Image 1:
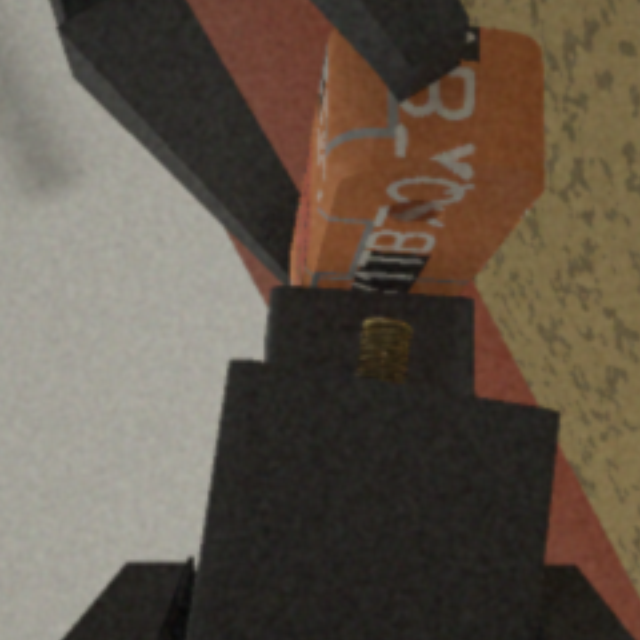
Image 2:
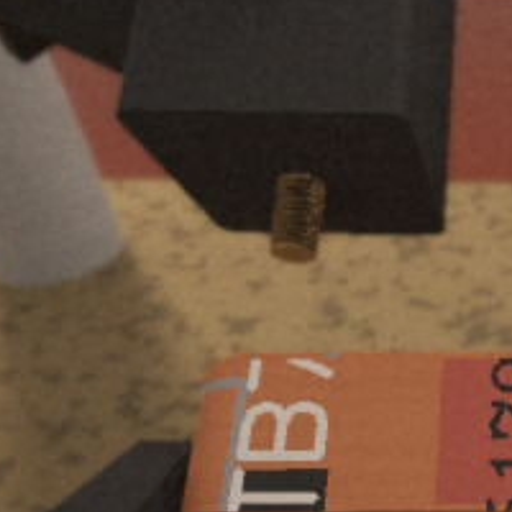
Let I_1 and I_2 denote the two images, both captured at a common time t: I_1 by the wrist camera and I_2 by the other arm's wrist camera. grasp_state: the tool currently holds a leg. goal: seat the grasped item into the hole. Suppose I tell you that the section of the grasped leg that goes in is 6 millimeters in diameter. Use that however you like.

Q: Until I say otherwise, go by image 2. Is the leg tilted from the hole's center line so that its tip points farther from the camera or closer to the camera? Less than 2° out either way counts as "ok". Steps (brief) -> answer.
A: Tip at [293, 255]
30 mm back along its center line: [317, 51]
If it were straight, that would be at [320, 68]
The difference has a component of 17.4 px closer to the camera
At about 4.89 px/mm, that's 17.4 / 4.89 = 3.6 mm
Its tail end leans asin(3.6 / 30) = 7° that way, so its tip points farther from the camera
Answer: Farther
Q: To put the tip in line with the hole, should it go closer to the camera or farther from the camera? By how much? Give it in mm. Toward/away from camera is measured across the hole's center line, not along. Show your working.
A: Image 2: tip at [293, 255], hole at [323, 385]
Image 1: tip at [387, 325], hole at [416, 213]
Let g be the gap along the axis, d the offset away from image 2's camera, and s the offset to the right in image 2
s ≈ -5.6 mm
In image 2 it looks 15.9 mm out along the axis: 0.94 g - 0.34 d - 0.01 s = 15.9
In image 1 it looks -3.2 mm across the axis (right is positive): 0.99 d + 0.12 s = -3.2
Solving: g = 15.9 mm, d = -2.6 mm
Answer: 2.6 mm farther
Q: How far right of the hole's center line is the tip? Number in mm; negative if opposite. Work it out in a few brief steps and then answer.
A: Tip at [293, 255], hole at [323, 385]
Gap along the axis ≈ 15.9 mm
Pushed straight in, it lands at [276, 373]
Its miss has a component of 49.0 px left
Scale that way ≈ 8.75 px/mm
Offset = 49.0 / 8.75 = 5.6 mm
Answer: -5.6
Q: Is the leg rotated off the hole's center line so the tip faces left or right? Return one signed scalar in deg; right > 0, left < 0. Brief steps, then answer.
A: Tip at [293, 255]
30 mm back along its center line: [317, 51]
If it were straight, that would be at [320, 68]
The difference has a component of 4.7 px left
At about 7.68 px/mm, that's 4.7 / 7.68 = 0.6 mm
Its tail end leans asin(0.6 / 30) = 1° that way, so its tip points right
Answer: 1
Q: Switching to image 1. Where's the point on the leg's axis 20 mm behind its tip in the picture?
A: [365, 497]
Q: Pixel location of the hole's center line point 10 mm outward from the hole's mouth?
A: [416, 291]
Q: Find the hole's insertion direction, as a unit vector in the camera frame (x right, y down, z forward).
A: [0.00, -0.99, 0.13]
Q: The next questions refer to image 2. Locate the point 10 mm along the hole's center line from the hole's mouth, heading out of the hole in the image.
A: [332, 312]
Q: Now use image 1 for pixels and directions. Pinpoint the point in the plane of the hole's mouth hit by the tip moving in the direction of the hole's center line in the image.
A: [388, 194]
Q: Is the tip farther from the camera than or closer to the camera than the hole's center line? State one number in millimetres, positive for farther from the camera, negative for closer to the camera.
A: -5.2
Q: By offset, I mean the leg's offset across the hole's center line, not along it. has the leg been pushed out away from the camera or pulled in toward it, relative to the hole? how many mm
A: pulled in toward the camera, 5.2 mm
